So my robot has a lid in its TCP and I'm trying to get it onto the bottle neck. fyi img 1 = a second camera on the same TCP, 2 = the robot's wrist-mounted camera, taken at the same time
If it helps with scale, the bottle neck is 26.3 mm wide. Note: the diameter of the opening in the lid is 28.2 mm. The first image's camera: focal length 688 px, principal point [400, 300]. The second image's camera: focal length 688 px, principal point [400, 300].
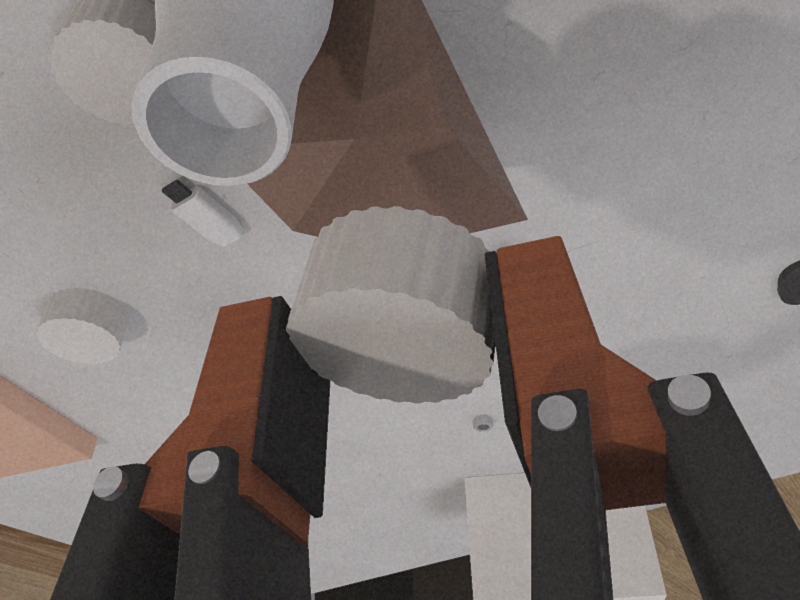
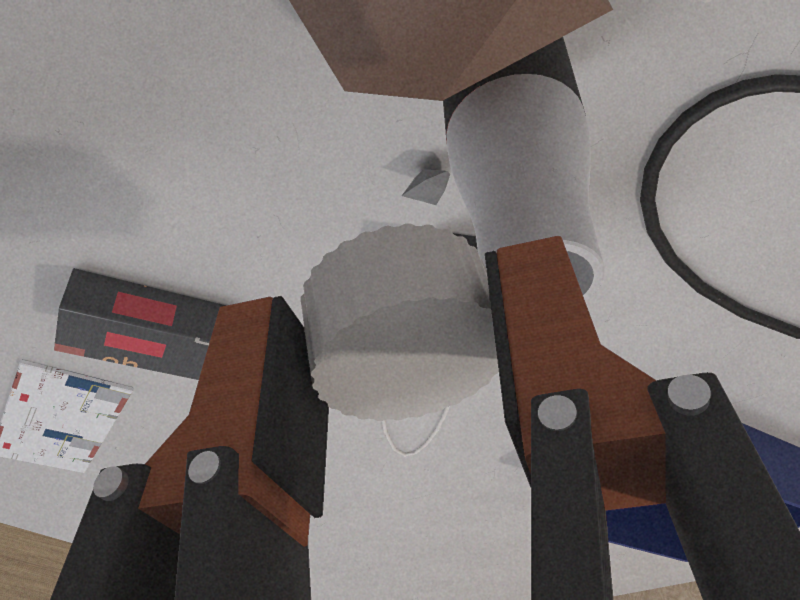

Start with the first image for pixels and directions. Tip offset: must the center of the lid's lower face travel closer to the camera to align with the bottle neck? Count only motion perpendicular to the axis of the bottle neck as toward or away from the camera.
Yes
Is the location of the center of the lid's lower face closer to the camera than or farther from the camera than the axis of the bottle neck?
Farther
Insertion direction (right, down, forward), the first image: [-0.01, -0.78, 0.63]
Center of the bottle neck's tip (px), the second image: [543, 282]
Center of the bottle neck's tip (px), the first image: [212, 128]
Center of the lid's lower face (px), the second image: [394, 293]
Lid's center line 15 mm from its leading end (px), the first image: [389, 346]
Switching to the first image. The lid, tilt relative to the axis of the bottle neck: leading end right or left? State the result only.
Right
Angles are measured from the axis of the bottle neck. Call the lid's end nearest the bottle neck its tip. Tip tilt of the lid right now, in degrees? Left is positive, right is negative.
-10°
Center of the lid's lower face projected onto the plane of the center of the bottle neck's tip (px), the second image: [393, 225]
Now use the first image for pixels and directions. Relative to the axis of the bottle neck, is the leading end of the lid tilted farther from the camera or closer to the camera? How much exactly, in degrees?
Closer, 5°
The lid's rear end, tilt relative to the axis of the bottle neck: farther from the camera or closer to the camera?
Farther
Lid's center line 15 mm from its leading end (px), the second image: [411, 360]
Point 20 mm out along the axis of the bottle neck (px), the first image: [191, 212]
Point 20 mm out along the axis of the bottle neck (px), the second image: [557, 360]
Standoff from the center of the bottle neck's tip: 16.8 mm
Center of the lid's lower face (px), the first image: [405, 274]
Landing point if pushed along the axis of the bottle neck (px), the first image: [403, 206]
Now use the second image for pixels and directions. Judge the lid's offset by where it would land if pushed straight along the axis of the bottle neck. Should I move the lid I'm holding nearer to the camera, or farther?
I should move it farther.
